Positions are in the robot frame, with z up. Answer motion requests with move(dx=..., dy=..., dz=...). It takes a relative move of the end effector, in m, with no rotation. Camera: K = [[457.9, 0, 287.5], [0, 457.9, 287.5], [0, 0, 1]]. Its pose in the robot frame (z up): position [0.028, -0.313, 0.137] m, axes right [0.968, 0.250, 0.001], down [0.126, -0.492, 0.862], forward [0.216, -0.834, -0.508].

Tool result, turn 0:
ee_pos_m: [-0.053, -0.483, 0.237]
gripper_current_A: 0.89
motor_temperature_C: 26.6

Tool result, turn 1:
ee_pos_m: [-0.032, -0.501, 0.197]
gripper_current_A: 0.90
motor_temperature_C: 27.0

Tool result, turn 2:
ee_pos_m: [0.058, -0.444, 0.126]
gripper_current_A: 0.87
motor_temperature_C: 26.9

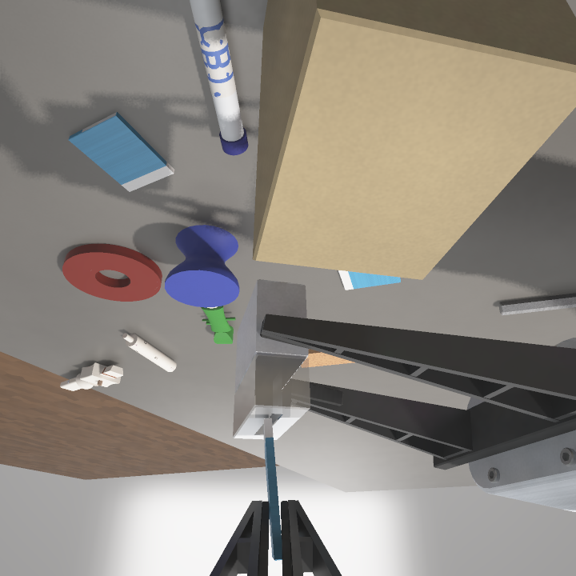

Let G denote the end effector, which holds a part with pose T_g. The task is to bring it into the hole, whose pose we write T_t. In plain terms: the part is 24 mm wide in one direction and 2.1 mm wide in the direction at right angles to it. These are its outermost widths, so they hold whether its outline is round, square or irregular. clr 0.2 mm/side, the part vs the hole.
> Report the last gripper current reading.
0.87 A
